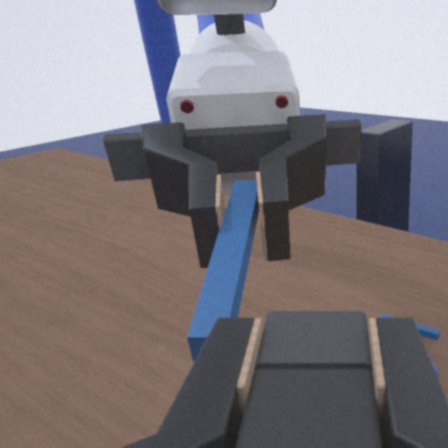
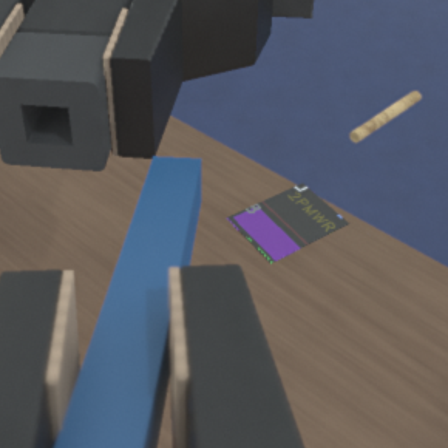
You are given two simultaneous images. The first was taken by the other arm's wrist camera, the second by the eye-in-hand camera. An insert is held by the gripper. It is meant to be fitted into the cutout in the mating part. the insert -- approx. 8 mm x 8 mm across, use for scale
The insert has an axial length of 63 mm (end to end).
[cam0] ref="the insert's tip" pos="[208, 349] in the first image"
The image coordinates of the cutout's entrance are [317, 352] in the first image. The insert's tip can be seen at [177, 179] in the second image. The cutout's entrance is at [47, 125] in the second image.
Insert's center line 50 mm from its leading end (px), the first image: [242, 213]
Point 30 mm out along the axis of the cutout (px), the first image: [320, 276]
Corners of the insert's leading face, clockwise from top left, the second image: [153, 156], [201, 158], [201, 201], [154, 199]
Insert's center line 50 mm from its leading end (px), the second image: [121, 400]
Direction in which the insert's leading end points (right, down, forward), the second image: [0.13, -0.36, 0.92]
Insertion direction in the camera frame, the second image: [0.14, -0.57, 0.81]
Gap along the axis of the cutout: 6 mm
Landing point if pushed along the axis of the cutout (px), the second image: [182, 154]
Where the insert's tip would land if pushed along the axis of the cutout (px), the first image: [200, 370]

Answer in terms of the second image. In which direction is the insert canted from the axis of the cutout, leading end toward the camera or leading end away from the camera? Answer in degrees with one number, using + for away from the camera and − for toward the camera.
13

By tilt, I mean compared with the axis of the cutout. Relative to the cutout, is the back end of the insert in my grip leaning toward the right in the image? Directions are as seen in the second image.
No

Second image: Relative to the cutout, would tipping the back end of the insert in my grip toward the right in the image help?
Yes
